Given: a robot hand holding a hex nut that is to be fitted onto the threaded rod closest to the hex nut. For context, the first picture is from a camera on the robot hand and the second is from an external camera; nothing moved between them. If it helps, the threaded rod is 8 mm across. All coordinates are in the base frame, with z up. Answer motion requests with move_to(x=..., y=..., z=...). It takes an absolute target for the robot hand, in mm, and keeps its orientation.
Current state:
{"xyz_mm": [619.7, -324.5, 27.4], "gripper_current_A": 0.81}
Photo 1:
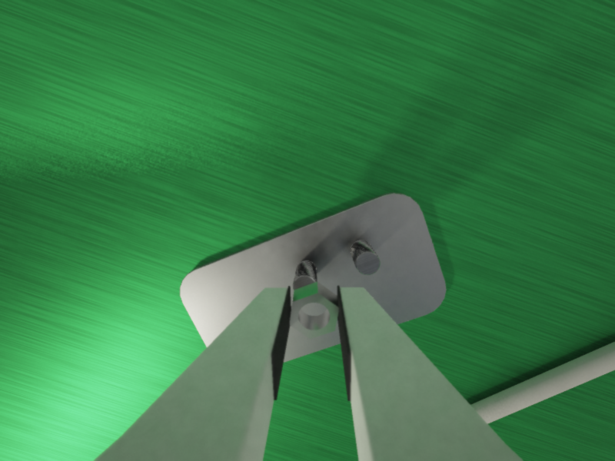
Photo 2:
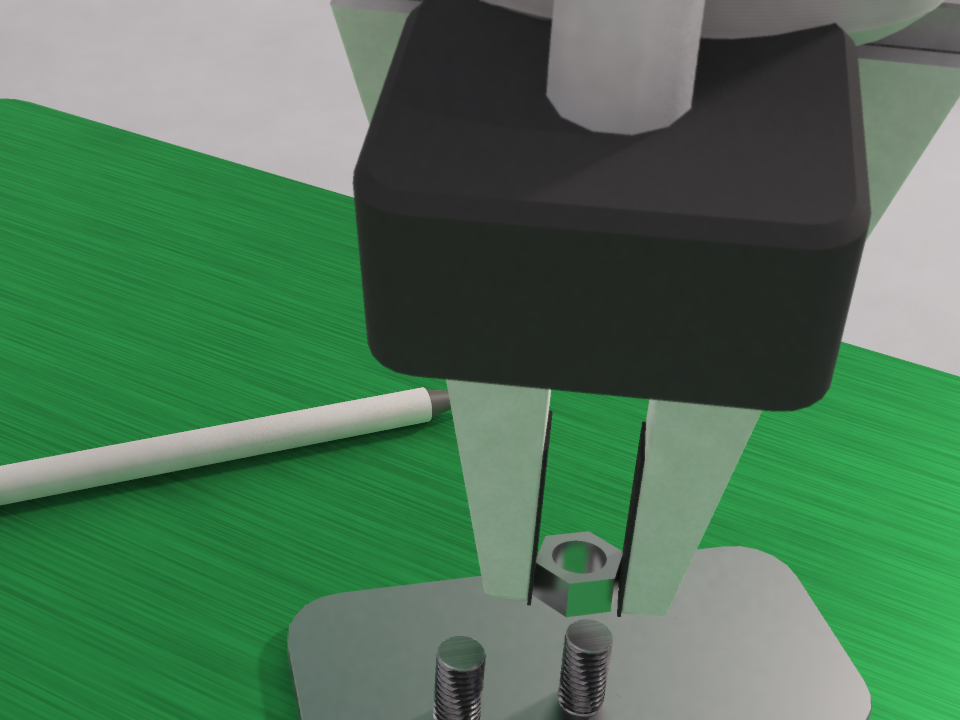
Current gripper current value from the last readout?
0.81 A

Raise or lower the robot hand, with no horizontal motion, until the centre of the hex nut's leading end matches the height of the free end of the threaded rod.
move_to(x=619.7, y=-324.5, z=20.3)
